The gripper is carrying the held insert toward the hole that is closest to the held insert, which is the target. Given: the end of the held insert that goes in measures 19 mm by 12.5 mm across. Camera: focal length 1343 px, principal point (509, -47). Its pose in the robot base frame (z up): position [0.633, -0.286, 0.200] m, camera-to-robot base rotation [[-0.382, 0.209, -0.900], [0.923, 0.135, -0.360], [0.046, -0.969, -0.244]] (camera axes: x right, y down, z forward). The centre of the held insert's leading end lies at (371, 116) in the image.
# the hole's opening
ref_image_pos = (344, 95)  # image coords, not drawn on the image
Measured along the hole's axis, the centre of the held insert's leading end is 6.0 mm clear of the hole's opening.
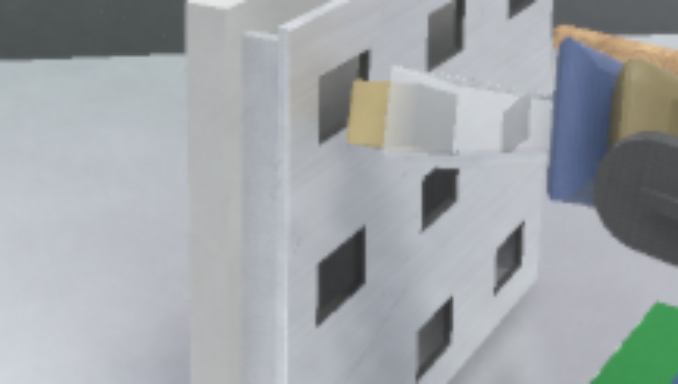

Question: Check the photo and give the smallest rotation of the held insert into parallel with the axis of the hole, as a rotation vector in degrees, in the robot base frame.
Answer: [-8, 0, 0]
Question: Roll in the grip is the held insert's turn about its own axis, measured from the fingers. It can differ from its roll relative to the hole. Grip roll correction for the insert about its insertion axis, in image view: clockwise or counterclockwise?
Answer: counterclockwise
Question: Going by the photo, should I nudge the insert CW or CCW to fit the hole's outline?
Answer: Nudge it 25° CCW.
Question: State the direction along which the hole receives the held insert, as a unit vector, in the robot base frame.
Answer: [0.00, -1.00, 0.00]
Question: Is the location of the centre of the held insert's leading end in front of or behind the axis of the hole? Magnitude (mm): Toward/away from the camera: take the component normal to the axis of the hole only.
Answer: behind, 1.7 mm
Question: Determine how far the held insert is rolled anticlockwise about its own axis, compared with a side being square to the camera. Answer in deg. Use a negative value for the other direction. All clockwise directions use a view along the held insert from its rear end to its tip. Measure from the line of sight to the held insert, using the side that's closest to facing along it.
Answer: -5
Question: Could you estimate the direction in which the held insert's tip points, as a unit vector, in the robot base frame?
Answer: [0.00, -0.99, -0.13]
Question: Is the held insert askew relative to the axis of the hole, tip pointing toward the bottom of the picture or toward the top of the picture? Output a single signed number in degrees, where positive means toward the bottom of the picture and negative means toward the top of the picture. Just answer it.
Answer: 7
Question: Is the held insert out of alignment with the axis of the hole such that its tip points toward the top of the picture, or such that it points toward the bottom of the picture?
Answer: down
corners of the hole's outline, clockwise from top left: (320, 78), (368, 51), (367, 111), (319, 143)
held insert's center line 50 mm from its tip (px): (602, 129)
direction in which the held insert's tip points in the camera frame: [-0.92, 0.00, 0.39]
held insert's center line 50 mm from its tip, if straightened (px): (602, 162)
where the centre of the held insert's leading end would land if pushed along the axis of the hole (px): (345, 111)
